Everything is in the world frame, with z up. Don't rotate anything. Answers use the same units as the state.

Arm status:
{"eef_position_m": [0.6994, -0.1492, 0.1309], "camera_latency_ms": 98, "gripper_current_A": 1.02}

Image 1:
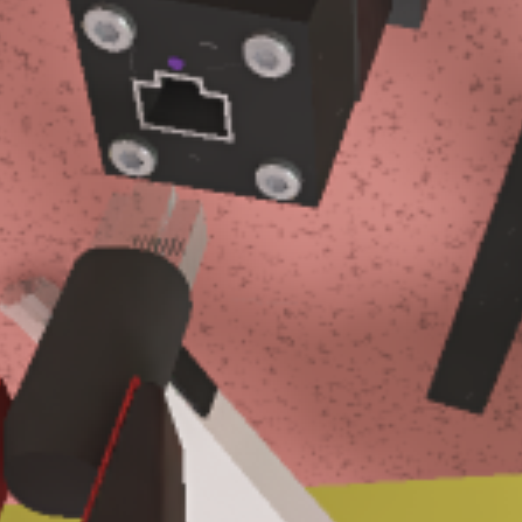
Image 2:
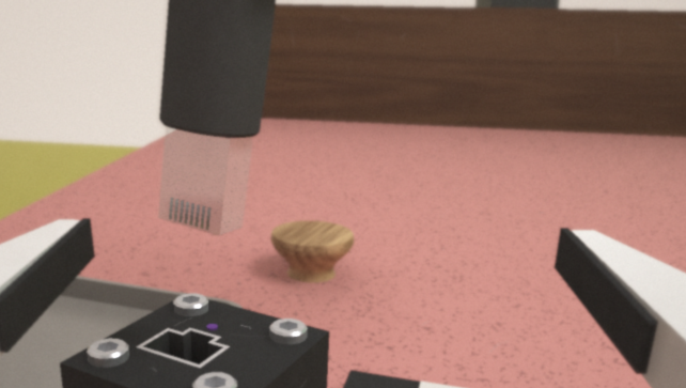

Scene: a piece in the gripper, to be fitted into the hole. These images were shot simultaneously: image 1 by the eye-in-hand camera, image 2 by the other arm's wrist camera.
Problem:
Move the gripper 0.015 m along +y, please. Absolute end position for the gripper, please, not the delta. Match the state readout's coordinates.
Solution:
[0.6994, -0.1342, 0.1309]
